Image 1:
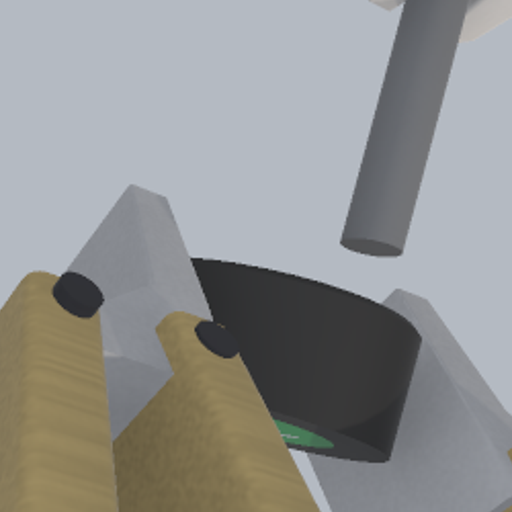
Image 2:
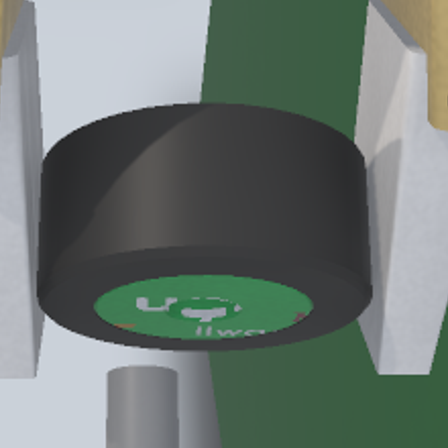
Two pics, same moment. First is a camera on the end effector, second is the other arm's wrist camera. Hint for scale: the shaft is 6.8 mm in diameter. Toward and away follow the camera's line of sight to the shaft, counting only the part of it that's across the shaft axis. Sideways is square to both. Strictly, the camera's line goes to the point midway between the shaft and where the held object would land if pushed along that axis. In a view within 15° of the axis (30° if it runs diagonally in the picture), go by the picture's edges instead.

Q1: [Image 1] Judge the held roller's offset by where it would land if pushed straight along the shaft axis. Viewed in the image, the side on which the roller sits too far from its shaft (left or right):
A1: Left

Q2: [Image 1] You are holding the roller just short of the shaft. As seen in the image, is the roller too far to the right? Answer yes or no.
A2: No

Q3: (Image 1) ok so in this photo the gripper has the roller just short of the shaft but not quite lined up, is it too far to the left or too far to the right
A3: too far to the left

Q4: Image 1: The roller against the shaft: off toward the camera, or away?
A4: away
